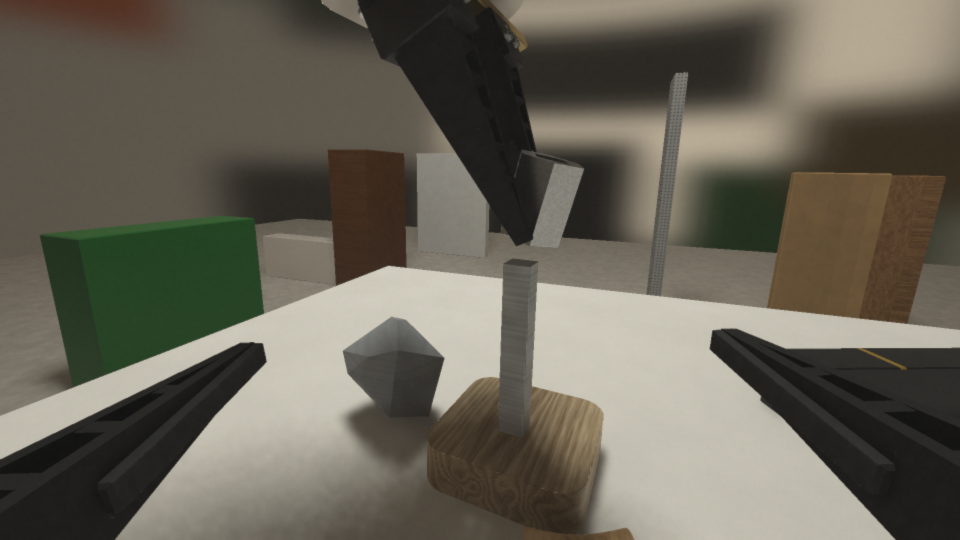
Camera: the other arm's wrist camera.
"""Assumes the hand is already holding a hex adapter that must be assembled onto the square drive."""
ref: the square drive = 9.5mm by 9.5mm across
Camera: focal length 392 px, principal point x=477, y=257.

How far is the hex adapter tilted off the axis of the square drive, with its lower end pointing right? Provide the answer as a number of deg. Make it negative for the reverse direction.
-13

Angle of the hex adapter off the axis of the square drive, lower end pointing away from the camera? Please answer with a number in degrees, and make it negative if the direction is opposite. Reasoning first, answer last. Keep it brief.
If it were straight, the hex adapter would be seen about 81° from end-on
It's seen about 74° from end-on
Its upper end leans 81 - 74 = 7° closer to the camera, so its lower end points farther from the camera
So: 7

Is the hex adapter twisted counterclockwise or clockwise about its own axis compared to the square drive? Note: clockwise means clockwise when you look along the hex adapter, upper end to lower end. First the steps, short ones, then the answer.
Across its lower end, its midline runs from x=500, y=228 to x=556, y=242
Matched to the square drive, that would run from x=503, y=226 to x=555, y=245
So it's rolled about 20° counterclockwise
So: counterclockwise
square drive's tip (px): x=521, y=262
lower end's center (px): x=528, y=235
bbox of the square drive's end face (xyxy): [502, 258, 538, 267]
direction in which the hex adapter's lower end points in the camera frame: [-0.23, 0.90, 0.36]
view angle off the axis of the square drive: 77°
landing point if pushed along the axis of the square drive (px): x=527, y=263
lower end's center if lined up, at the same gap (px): x=522, y=234
